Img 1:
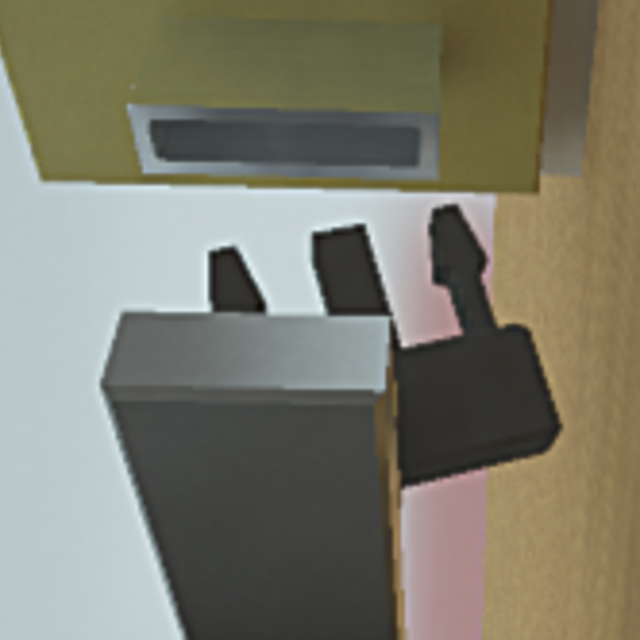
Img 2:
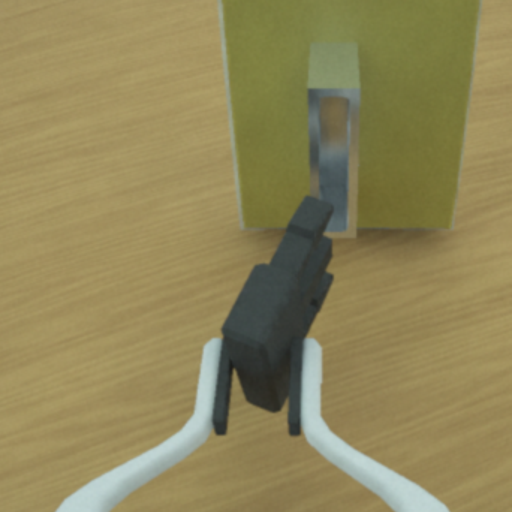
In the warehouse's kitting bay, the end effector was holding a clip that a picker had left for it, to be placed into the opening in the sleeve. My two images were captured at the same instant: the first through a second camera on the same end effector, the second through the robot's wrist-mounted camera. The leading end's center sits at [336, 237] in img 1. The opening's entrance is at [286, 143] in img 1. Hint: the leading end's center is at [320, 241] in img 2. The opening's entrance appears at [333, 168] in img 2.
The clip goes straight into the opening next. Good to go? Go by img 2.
No. Tilt the clip's tail end 23 degrees right and 19 degrees to the near side, pivoting on its leading end. Turn it 4 degrees counterclockwise, as seen from its tail end. Move the clip 2.6 mm right and 7.7 mm to the near side. Then guide it straight in.
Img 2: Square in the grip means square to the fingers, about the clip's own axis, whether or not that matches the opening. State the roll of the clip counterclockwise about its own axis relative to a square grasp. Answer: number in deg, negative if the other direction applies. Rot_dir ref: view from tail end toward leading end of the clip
0
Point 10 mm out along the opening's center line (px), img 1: [277, 189]
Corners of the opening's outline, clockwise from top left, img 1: [145, 118], [421, 126], [422, 167], [155, 160]
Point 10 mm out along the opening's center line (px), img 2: [333, 195]
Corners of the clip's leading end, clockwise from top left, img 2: [305, 194], [333, 204], [333, 281], [310, 272]
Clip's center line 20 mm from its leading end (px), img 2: [280, 322]
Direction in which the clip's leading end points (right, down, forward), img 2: [0.39, -0.86, 0.33]
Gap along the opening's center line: 15.7 mm
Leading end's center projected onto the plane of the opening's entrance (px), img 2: [321, 196]
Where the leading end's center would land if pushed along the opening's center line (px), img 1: [346, 162]
